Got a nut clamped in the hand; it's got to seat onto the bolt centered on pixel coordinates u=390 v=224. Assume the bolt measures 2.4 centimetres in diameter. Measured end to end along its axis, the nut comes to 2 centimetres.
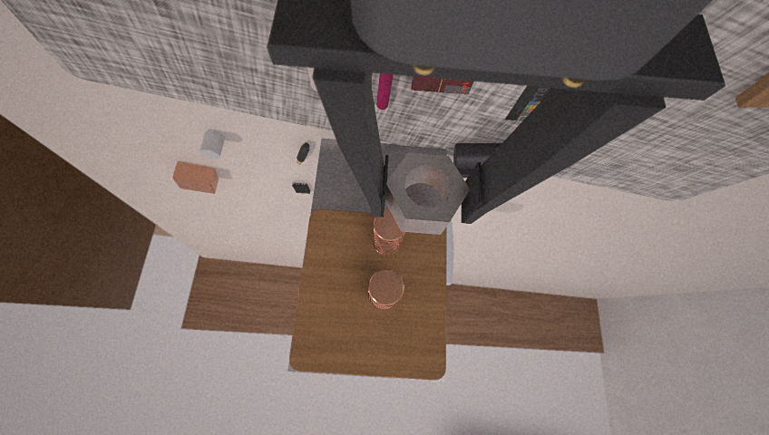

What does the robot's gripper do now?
Tilt the nut's back end 2.9 degrees toward the viewer, pivoting on its leading end. Move the nut 14.6 mm to the left and 6.8 mm toward the viewer. Then slide it straight on.
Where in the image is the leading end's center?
[421, 201]
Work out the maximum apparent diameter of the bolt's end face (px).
32 px
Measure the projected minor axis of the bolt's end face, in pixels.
30 px
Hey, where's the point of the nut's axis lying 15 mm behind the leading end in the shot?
[426, 190]
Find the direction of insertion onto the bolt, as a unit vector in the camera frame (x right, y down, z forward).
[-0.04, 0.31, 0.95]
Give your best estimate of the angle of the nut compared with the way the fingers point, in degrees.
2.9 degrees
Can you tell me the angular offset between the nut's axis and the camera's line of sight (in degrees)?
25.7 degrees
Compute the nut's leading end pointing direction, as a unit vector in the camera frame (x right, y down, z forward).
[-0.06, 0.36, 0.93]
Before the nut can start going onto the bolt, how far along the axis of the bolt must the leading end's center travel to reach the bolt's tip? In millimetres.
38.3 mm
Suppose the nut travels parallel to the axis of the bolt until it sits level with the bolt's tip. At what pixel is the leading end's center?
[413, 221]
